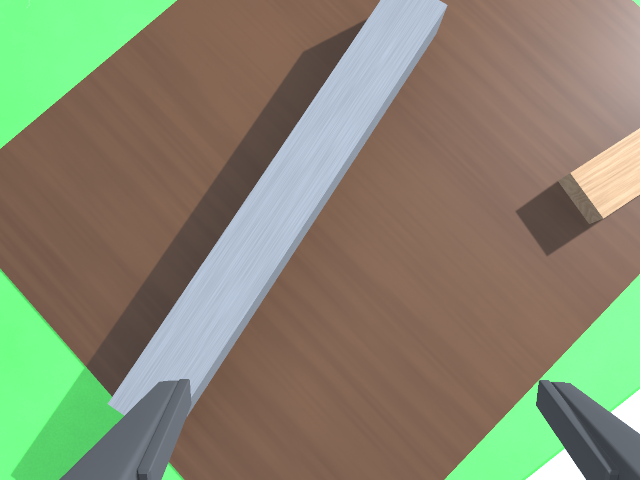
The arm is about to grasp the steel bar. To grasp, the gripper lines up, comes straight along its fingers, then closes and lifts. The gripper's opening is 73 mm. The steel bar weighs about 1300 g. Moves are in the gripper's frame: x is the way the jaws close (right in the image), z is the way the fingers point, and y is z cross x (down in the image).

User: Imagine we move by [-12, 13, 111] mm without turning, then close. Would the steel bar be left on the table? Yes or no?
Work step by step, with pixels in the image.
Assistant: Open fingertips: [222, 275] and [401, 275]
Their height above the table: 43 mm
Way in: clear.
Between the pads: nothing. They close 17 mm short of it.
Answer: Yes

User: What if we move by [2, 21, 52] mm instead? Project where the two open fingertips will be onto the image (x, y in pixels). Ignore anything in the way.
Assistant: [236, 362] and [472, 363]

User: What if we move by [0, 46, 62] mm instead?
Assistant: [238, 417] and [453, 417]
